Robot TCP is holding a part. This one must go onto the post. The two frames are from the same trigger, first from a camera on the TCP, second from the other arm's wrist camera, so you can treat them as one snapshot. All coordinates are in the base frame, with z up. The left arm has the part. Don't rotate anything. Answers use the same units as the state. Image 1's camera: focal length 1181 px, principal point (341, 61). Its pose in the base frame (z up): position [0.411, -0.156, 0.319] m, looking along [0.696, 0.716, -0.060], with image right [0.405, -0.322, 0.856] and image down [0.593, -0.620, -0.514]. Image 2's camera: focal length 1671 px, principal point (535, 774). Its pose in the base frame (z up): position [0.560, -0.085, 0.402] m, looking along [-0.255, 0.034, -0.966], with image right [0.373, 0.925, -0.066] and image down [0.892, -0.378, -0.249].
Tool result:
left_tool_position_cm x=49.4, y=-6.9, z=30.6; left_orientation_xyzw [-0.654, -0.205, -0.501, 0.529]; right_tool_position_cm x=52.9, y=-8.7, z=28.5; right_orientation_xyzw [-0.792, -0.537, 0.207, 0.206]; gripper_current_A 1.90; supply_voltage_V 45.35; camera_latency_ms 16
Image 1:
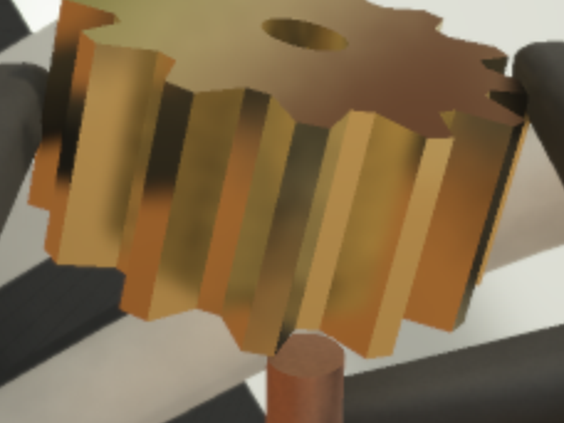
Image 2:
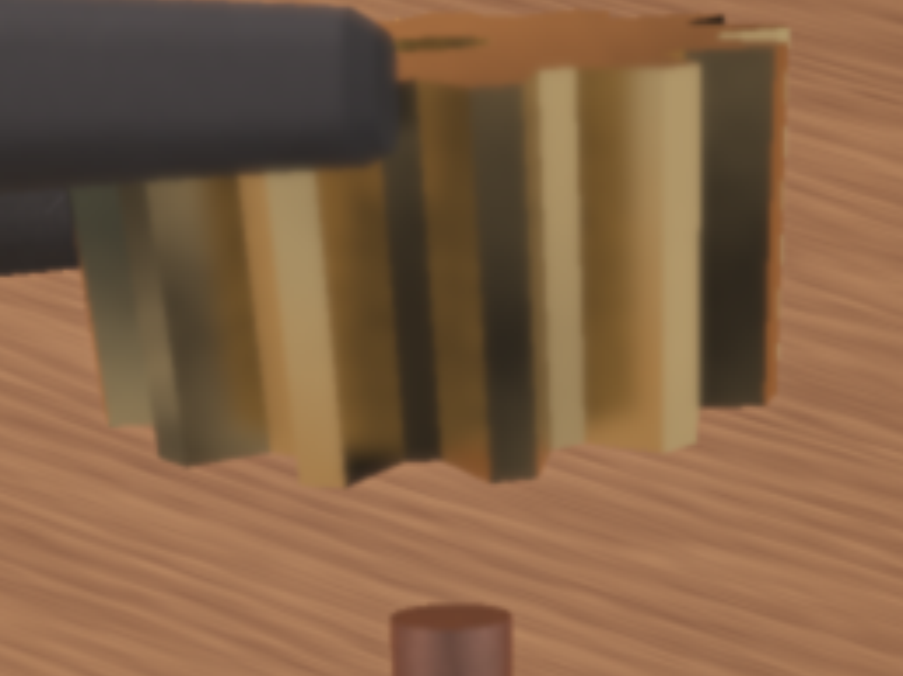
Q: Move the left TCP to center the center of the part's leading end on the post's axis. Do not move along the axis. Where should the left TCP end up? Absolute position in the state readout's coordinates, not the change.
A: x=49.7, y=-7.0, z=31.0

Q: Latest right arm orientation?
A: [-0.792, -0.537, 0.207, 0.206]

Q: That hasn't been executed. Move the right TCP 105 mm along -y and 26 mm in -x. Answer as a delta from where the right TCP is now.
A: x=-2.6, y=-10.5, z=0.0
